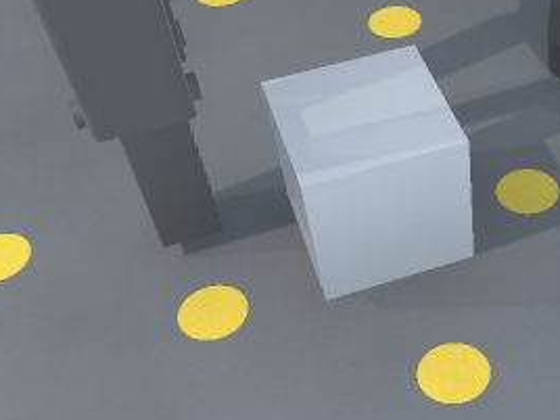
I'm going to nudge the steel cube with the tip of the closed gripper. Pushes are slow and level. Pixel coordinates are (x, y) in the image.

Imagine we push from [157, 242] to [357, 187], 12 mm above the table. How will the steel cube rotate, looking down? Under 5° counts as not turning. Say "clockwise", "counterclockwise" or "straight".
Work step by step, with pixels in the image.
In the image, it goes mostly right.
The center of mass is at [370, 171]. Projected to the push's height, it's at [372, 183].
The push's line passes through the center of mass.
Pushing right, through the center of mass, slides it with almost no turn.
Answer: straight
